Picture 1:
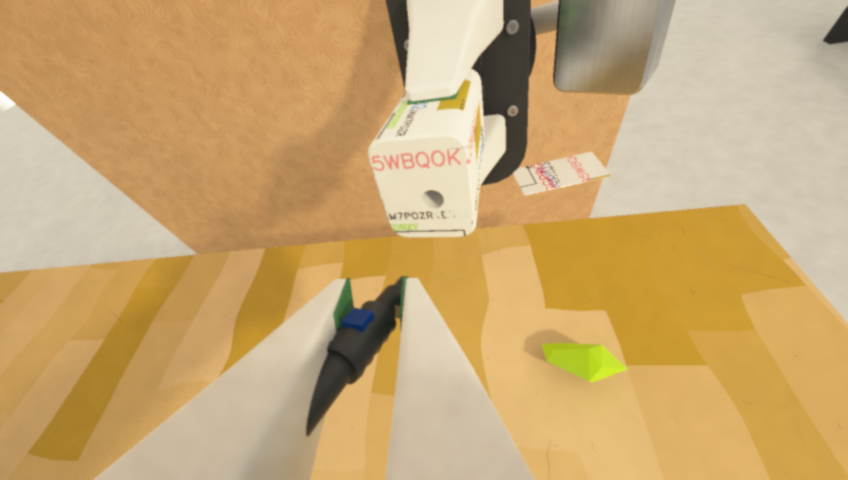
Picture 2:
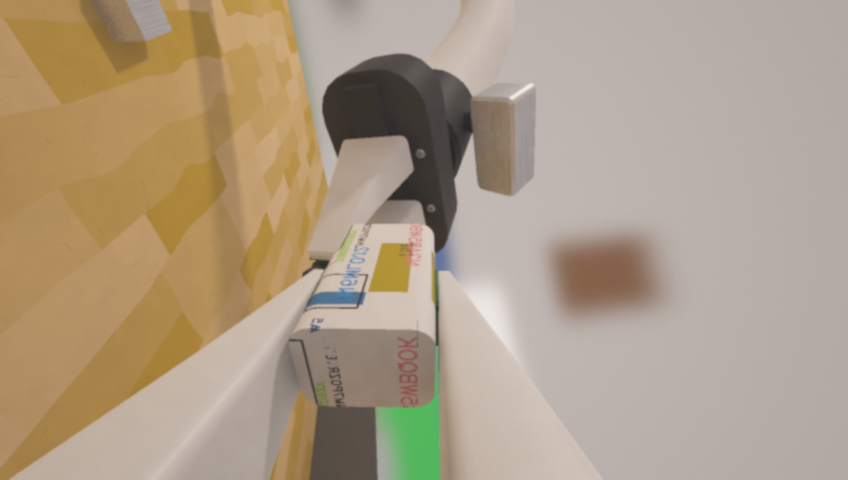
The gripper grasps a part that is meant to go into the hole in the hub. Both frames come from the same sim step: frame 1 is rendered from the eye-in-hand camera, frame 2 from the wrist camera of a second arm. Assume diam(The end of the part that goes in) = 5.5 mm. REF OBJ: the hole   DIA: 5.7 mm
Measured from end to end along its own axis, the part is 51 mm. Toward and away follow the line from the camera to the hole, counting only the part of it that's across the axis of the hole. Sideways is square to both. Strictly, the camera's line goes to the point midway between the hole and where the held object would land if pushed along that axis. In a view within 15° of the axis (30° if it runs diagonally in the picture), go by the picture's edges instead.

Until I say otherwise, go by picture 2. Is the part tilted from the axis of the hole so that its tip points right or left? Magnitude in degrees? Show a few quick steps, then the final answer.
Tip at (308, 277)
10 mm back along its center line: (323, 267)
If it were straight, that would be at (316, 263)
The difference has a component of 8.5 px right
At about 2.56 px/mm, that's 8.5 / 2.56 = 3.3 mm
Its back end leans asin(3.3 / 10) = 19° that way, so its tip points left
Final answer: 19° left

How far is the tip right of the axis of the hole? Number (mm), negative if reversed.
-21.0

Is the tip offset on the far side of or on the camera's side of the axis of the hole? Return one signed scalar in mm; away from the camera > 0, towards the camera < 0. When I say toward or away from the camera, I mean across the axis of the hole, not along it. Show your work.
Picture 2: tip at (308, 277), hole at (385, 249)
Picture 1: tip at (406, 282), hole at (432, 199)
Let g be the gap along the axis, d the offset away from picture 2's camera, and s the offset to the right in picture 2
s ≈ -21.0 mm
In picture 2 it looks -17.2 mm out along the axis: 0.51 g - 0.85 d - 0.16 s = -17.2
In picture 1 it looks 27.6 mm out along the axis: 0.59 g + 0.6 d - 0.53 s = 27.6
Solving: g = 2.1 mm, d = 25.4 mm
Final answer: 25.4

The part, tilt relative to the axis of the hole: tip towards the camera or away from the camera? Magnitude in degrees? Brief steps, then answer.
Tip at (308, 277)
10 mm back along its center line: (323, 267)
If it were straight, that would be at (316, 263)
The difference has a component of 0.2 px away from the camera
At about 2.01 px/mm, that's 0.2 / 2.01 = 0.1 mm
Its back end leans asin(0.1 / 10) = 1° that way, so its tip points towards the camera
Final answer: 1° towards
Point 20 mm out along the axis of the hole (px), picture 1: (416, 255)
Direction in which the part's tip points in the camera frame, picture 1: [0.38, -0.41, 0.83]
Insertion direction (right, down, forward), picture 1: [0.18, -0.67, 0.72]
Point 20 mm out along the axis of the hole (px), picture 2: (391, 225)
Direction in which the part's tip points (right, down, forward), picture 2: [-0.31, 0.30, -0.90]
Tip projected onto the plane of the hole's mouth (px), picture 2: (306, 280)
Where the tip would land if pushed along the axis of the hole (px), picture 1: (407, 278)
